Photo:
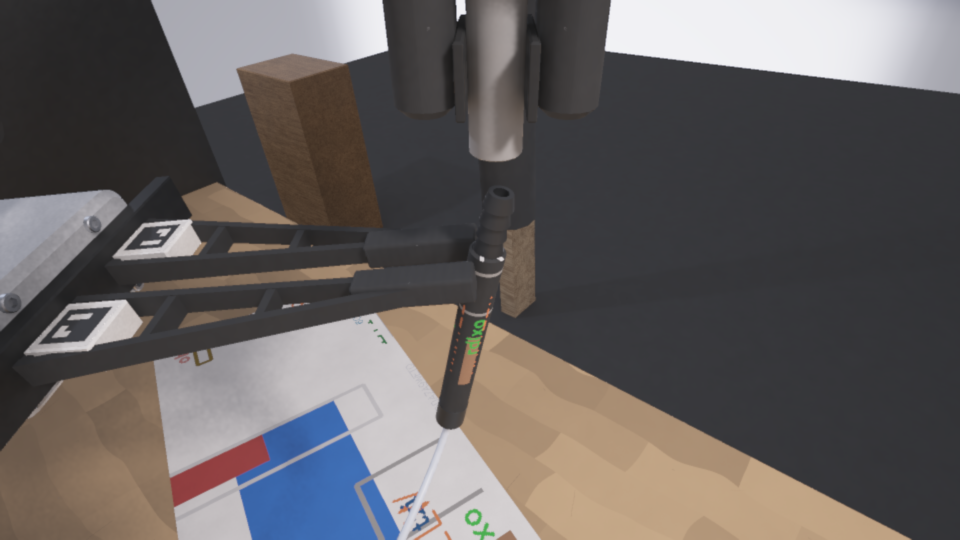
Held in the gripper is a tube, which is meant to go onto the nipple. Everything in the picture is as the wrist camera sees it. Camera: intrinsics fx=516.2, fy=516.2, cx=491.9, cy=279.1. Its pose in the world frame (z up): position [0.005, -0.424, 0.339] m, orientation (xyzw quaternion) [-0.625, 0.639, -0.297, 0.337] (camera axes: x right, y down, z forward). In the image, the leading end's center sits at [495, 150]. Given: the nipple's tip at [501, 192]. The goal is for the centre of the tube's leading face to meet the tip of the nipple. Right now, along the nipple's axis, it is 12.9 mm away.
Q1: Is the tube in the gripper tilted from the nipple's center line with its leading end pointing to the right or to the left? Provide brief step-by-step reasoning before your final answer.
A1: Leading end at [495, 150]
20 mm back along its center line: [496, 53]
If it were straight, that would be at [515, 56]
The difference has a component of 19.7 px to the left
At about 5.22 px/mm, that's 19.7 / 5.22 = 3.8 mm
Its tail end leans asin(3.8 / 20) = 11° that way, so its leading end points to the right
Answer: right
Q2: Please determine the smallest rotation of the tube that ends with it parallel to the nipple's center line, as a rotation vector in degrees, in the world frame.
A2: [11, -3, 0]
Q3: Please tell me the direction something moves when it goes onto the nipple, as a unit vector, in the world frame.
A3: [0.07, 0.24, -0.97]
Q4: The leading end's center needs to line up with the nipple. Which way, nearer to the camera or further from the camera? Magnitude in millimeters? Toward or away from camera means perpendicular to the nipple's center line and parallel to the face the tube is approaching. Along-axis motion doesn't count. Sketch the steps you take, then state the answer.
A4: Leading end at [495, 150], nipple at [501, 192]
Gap along the axis ≈ 12.9 mm
Pushed straight on, it lands at [485, 201]
Its miss has a component of 11.9 px nearer to the camera
Scale that way ≈ 2.21 px/mm
Offset = 11.9 / 2.21 = 5.4 mm
Answer: 5.4 mm further
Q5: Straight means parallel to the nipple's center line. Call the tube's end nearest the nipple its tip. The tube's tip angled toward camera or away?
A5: toward
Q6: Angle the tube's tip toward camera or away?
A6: away
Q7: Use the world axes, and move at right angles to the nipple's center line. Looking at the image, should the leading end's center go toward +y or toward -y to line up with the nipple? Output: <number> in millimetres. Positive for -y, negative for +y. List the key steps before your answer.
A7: Move to the right ≈ 3.3 mm, along [-0.10, -0.96, -0.25]
Move further from the camera ≈ 5.4 mm, along [0.99, -0.11, 0.04]
y: 3.3 × -0.96 + 5.4 × -0.11 = -3.8 mm
Answer: 3.8
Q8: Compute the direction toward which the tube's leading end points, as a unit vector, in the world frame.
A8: [0.02, 0.06, -1.00]
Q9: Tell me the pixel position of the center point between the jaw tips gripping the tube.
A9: [495, 102]
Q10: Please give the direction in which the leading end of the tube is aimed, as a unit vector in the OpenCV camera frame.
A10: [0.00, 0.79, 0.62]
